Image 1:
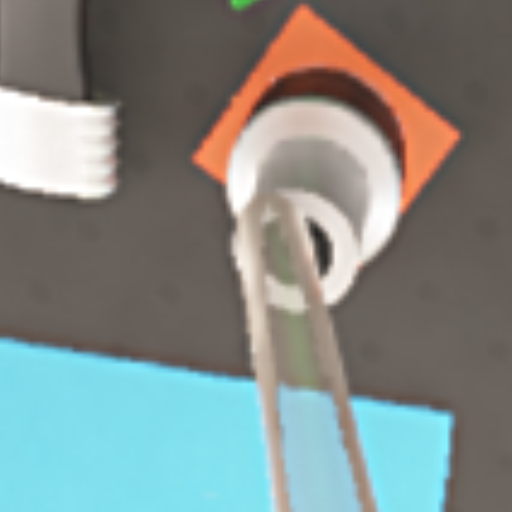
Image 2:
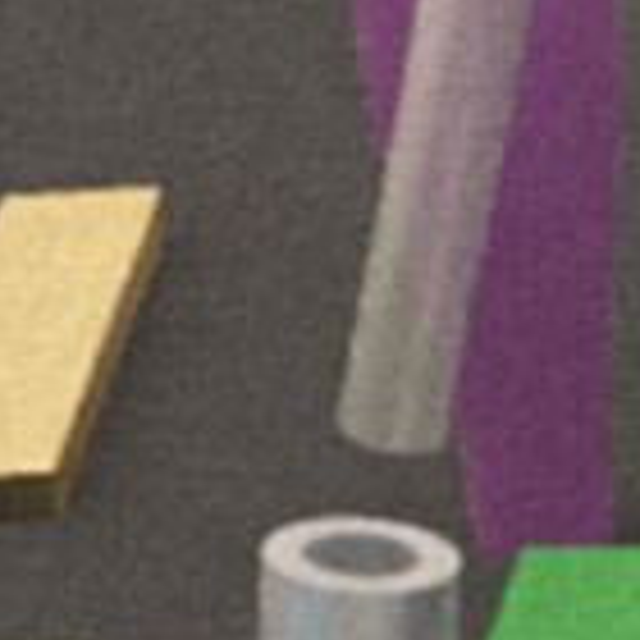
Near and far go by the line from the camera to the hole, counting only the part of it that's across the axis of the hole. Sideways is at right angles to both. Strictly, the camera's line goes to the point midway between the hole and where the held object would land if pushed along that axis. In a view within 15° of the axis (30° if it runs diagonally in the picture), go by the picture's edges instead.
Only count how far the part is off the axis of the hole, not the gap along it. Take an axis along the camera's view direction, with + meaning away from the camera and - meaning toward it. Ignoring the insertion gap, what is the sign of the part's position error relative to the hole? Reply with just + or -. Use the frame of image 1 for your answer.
-

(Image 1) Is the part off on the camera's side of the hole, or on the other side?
the camera's side

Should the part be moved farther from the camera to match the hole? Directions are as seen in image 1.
Yes

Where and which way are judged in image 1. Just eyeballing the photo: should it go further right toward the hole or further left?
It should go further right.

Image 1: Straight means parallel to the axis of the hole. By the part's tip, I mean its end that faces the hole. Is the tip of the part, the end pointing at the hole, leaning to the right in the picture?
No
